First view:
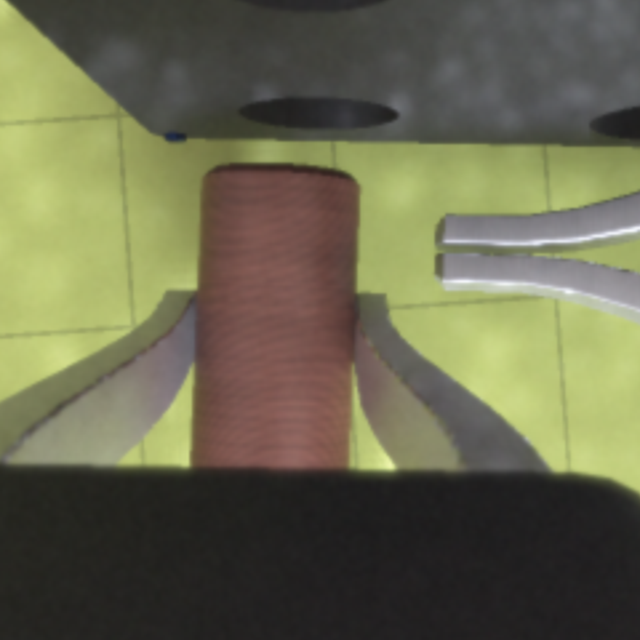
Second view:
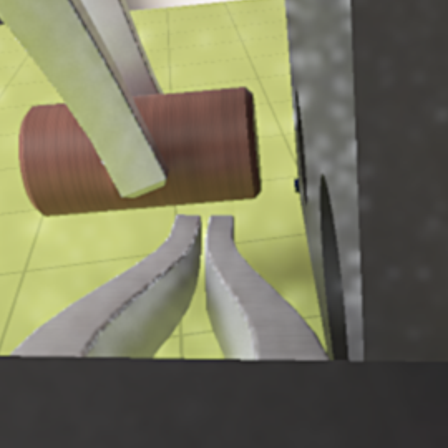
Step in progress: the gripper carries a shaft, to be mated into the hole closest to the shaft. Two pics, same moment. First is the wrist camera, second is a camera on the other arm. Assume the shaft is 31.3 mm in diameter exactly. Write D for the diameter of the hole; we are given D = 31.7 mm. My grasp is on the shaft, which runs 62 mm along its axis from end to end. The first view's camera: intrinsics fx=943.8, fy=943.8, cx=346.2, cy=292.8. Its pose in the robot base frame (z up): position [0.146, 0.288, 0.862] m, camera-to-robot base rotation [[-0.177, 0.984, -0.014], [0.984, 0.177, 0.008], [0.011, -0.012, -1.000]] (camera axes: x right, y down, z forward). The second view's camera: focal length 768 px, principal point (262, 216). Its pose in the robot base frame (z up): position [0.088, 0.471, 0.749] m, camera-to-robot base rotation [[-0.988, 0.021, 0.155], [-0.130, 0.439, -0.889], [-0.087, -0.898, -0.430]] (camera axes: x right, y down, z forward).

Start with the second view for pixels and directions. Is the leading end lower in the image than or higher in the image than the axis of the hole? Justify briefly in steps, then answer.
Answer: Leading end at (257, 142), hole at (301, 148)
Gap along the axis ≈ 11.6 mm
Pushed straight in, it lands at (299, 138)
Its miss has a component of 9.5 px up in the image
Scale that way ≈ 3.69 px/mm
Offset = 9.5 / 3.69 = 2.6 mm
Answer: Higher
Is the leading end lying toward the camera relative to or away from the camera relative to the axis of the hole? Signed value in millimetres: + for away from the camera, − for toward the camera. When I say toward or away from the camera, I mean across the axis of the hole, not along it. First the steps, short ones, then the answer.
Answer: The second view: leading end at (257, 142), hole at (301, 148)
The first view: leading end at (281, 172), hole at (319, 114)
Let g be the gap along the axis, d the offset away from the second view's camera, and s the offset downward in the second view
s ≈ -2.6 mm
In the second view it looks 11.9 mm out along the axis: 1.0 g + 0.05 d = 11.9
In the first view it looks -7.2 mm across the axis (right is positive): -0.93 d + 0.37 s = -7.2
Solving: g = 11.6 mm, d = 6.7 mm
Answer: 6.7
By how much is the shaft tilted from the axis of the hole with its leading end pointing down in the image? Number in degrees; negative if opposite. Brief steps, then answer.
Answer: Leading end at (257, 142)
50 mm back along its center line: (79, 158)
If it were straight, that would be at (78, 159)
The difference has a component of 0.9 px up in the image
At about 3.61 px/mm, that's 0.9 / 3.61 = 0.2 mm
Its tail end leans asin(0.2 / 50) = 0° that way
Answer: 0
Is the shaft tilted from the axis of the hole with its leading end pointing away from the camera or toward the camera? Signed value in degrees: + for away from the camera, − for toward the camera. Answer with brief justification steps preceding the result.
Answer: If it were straight, the shaft would be seen about 90° from end-on
It's seen about 92° from end-on
Its tail end leans 92 - 90 = 2° away from the camera, so its leading end points toward the camera
Answer: -2
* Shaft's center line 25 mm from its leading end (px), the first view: (276, 299)
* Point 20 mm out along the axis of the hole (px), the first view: (317, 216)
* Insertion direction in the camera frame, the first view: [0.02, -1.00, 0.01]
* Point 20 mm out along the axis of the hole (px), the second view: (227, 154)
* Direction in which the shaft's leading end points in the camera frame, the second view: [1.00, -0.08, -0.03]
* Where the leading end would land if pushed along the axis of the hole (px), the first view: (283, 113)
